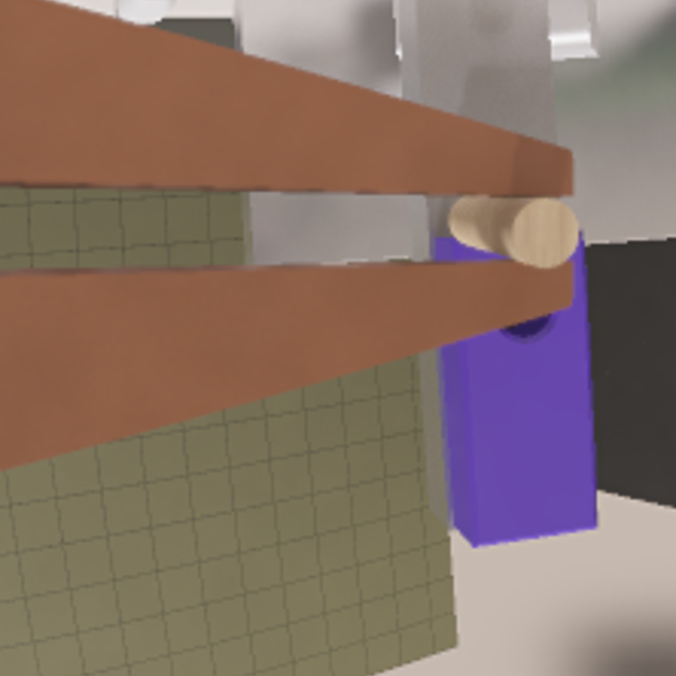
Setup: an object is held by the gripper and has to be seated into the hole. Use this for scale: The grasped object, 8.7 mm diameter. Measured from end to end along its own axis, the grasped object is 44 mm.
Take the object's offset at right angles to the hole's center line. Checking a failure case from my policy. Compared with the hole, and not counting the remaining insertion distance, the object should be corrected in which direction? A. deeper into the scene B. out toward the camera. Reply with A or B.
A

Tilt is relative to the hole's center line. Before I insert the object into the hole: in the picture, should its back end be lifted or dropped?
Lifted

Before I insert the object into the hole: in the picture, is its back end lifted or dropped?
Dropped

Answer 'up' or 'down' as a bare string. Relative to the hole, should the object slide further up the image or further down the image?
down

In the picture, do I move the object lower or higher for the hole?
Move it lower in the picture.

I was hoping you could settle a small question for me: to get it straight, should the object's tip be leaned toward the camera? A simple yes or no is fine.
Yes
